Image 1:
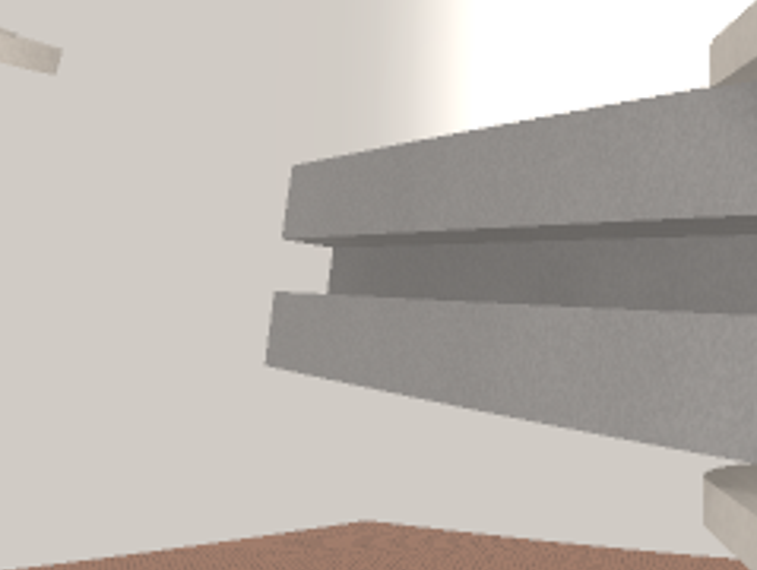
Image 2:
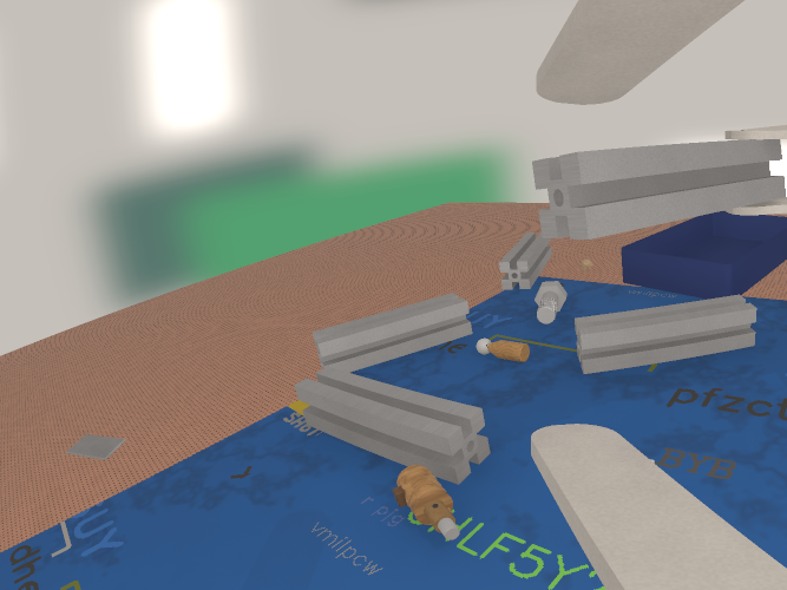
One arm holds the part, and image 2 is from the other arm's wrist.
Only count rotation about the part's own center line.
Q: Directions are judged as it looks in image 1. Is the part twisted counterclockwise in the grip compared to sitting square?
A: No
